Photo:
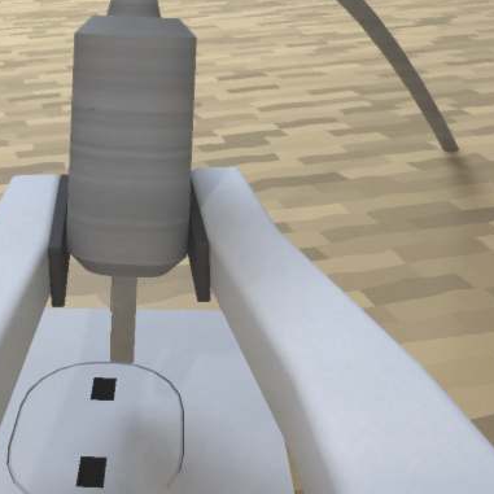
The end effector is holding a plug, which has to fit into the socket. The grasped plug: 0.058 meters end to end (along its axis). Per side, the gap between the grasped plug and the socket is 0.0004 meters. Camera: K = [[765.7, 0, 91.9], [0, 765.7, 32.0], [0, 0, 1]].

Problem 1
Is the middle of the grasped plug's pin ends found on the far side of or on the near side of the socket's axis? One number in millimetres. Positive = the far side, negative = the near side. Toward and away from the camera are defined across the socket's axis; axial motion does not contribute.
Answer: 2.8

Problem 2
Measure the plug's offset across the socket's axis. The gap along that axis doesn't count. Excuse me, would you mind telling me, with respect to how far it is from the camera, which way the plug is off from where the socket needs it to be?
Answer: Too far from the camera

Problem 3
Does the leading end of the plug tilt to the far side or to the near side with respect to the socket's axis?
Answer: Near side

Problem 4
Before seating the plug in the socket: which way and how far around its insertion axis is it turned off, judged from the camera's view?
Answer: counterclockwise 5°

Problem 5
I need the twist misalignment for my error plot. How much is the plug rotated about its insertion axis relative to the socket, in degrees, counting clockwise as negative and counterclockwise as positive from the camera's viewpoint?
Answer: 5°

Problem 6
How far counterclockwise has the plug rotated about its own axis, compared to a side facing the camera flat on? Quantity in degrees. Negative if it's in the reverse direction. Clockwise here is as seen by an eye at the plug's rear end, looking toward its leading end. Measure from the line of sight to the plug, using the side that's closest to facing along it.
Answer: 2
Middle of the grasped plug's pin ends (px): [120, 330]
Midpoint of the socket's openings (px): [98, 427]
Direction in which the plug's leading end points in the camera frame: [-0.04, 1.00, 0.02]
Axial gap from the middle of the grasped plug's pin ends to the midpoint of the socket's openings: 17.9 mm
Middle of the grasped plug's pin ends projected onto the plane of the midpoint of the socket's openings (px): [125, 415]
